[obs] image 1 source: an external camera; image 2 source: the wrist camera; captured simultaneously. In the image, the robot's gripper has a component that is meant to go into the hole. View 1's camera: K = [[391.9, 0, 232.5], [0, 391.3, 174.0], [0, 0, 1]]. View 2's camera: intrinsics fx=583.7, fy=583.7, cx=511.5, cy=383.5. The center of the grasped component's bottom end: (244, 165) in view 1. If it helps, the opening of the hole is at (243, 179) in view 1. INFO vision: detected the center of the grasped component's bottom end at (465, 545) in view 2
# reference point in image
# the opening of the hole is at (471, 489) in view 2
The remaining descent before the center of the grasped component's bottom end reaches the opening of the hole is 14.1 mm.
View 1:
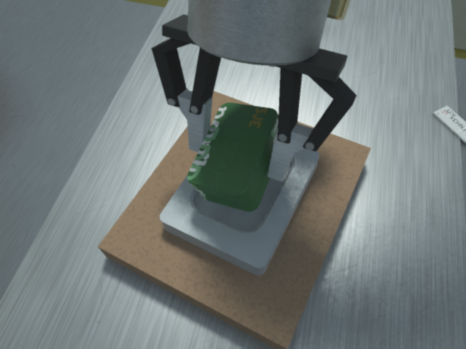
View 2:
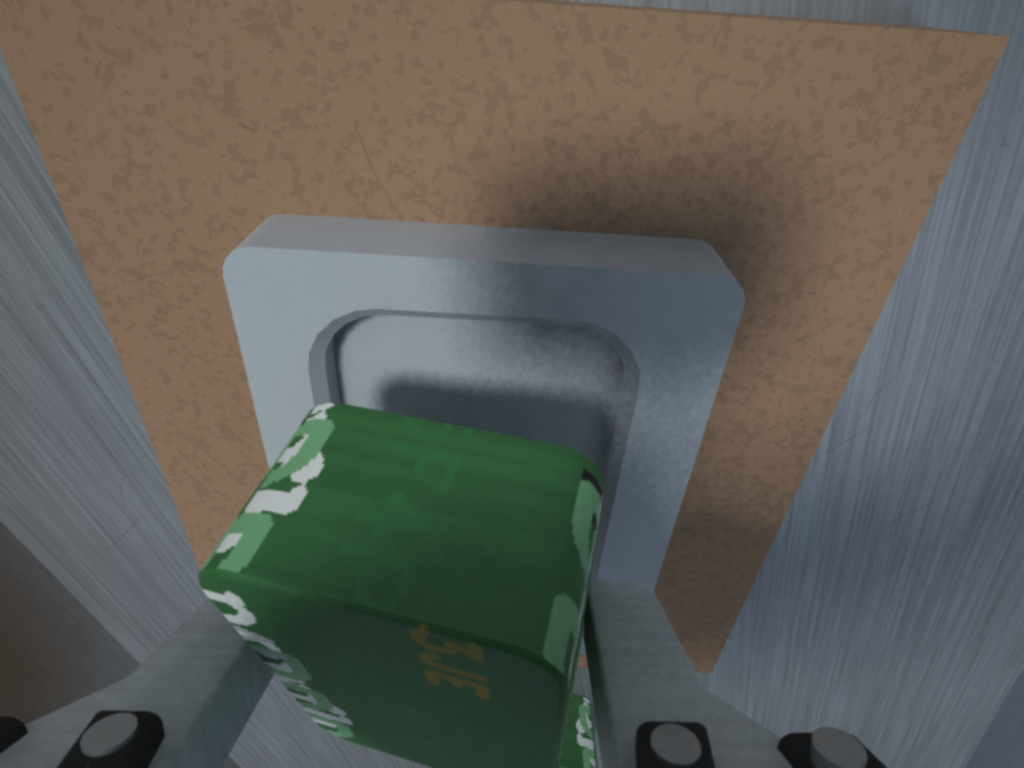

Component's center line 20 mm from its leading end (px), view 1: (234, 148)
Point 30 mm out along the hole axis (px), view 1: (243, 152)
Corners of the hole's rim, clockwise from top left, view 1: (235, 131), (296, 155), (253, 235), (187, 204)
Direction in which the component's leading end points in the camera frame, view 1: [0.33, 0.46, 0.83]
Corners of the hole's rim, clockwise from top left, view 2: (313, 317), (637, 335), (580, 607), (355, 597)
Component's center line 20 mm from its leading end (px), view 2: (418, 675)
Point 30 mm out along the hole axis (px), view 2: (457, 647)
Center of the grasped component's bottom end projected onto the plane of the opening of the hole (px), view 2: (471, 481)
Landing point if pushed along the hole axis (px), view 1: (244, 176)
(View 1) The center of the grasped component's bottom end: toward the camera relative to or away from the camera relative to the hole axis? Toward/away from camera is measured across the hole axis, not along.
Away
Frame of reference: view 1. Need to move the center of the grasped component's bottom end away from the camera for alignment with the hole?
No
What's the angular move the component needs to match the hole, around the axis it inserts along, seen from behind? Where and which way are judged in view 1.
4 degrees clockwise
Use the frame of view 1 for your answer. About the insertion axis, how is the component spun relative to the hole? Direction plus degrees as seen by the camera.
CCW 4°
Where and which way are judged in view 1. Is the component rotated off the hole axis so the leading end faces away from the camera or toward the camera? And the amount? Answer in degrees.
Away, 3°
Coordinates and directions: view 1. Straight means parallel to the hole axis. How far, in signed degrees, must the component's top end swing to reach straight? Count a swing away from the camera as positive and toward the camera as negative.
+3°
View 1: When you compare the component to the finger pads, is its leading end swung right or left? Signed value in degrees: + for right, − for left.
+14
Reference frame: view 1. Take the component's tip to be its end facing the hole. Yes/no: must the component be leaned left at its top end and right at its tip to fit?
no
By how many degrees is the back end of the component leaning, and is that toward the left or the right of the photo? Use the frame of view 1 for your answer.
17°, toward the left.
